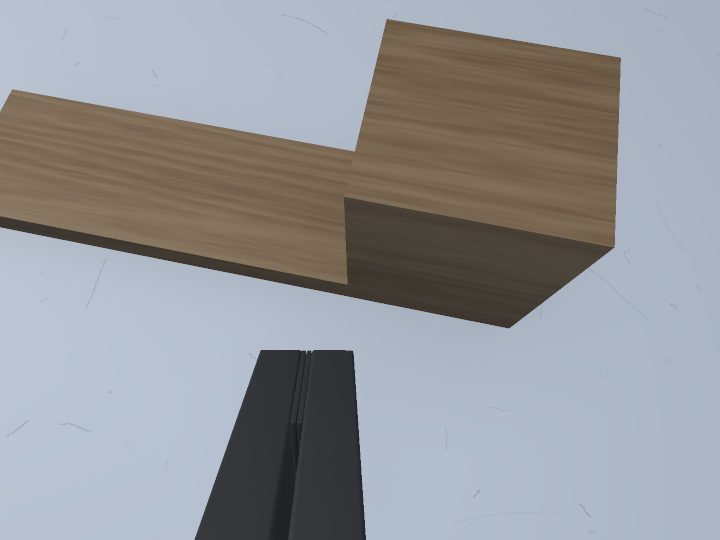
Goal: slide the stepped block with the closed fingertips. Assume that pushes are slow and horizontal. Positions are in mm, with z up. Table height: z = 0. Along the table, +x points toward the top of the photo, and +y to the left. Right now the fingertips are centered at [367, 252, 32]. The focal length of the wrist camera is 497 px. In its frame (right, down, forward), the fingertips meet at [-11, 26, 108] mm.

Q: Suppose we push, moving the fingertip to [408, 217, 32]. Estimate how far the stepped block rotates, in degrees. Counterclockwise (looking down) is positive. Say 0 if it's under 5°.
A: 17

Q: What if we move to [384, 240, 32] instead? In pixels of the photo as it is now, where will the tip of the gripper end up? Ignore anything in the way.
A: [360, 311]

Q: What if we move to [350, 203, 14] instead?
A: [516, 468]
